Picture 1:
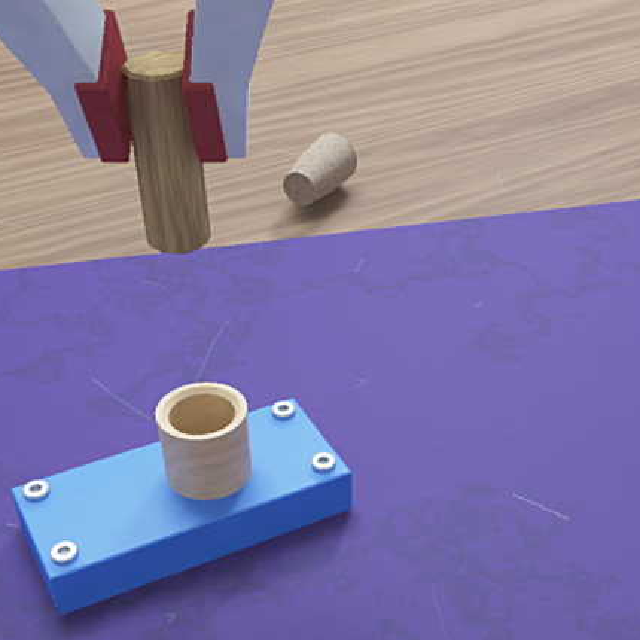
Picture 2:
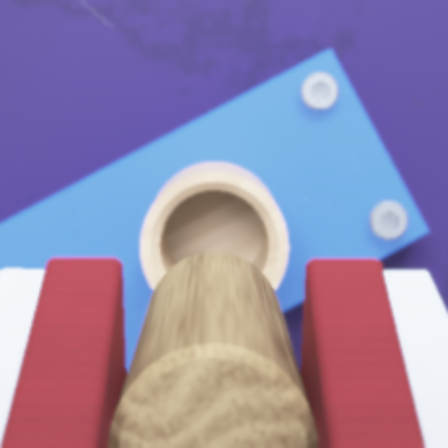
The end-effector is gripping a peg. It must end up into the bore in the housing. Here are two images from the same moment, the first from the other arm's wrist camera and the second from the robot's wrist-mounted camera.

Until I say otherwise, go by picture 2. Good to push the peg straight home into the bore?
Yes. It's lined up and straight, so push it straight in.
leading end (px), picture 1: (179, 239)
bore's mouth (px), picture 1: (201, 410)
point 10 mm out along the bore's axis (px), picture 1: (197, 378)
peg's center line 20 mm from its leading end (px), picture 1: (168, 155)
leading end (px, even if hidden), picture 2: (214, 319)
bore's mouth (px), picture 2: (214, 246)
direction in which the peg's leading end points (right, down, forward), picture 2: [-0.01, 0.11, 0.99]
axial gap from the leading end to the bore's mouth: 48.6 mm
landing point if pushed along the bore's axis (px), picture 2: (214, 246)
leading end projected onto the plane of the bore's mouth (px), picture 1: (201, 410)
